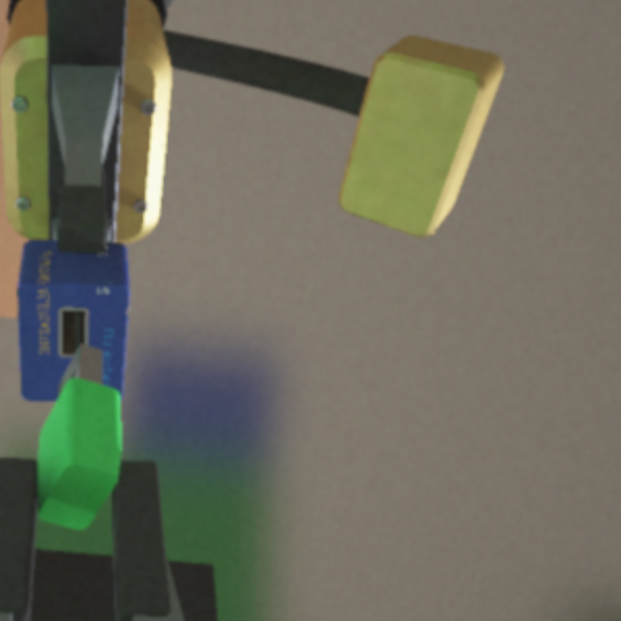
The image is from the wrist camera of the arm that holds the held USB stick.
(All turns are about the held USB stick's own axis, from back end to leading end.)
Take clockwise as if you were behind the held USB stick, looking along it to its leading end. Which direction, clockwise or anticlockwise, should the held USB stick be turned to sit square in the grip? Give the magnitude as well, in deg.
20.6 degrees anticlockwise
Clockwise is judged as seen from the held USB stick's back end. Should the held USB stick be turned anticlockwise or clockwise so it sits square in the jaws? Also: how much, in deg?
20.6 degrees anticlockwise
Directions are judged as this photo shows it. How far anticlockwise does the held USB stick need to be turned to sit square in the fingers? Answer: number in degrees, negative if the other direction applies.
20.6
